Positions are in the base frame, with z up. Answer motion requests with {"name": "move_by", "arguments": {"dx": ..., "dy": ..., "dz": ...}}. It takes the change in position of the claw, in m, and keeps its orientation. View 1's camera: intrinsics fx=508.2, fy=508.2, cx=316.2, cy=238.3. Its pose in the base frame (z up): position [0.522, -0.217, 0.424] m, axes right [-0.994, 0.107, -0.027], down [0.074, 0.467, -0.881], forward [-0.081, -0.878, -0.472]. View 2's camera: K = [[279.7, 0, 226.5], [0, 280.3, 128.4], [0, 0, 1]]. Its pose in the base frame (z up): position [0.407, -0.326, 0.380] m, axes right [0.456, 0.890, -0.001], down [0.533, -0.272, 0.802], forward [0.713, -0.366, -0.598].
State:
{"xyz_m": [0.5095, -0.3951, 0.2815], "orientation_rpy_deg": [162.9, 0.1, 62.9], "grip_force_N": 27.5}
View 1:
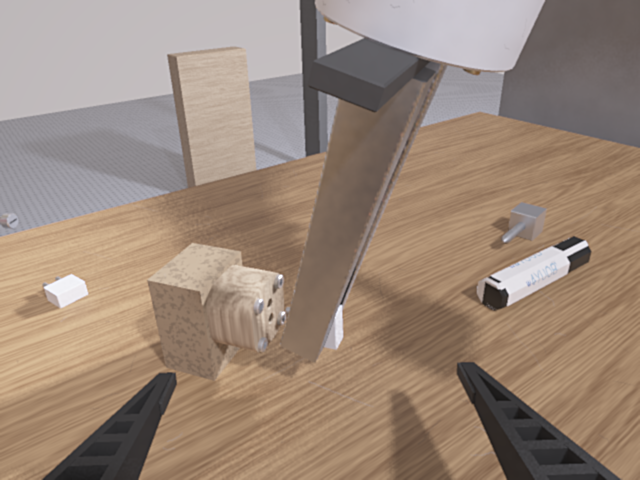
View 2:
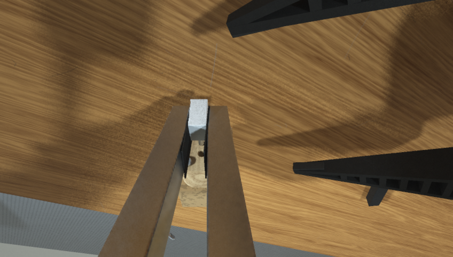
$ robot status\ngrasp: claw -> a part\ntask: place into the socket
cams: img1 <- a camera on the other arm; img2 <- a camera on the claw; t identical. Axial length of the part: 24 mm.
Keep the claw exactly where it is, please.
{"name": "move_by", "arguments": {"dx": 0.0000, "dy": 0.0000, "dz": 0.0000}}
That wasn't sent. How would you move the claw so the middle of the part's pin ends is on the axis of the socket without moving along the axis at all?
{"name": "move_by", "arguments": {"dx": 0.0000, "dy": 0.0000, "dz": 0.0016}}
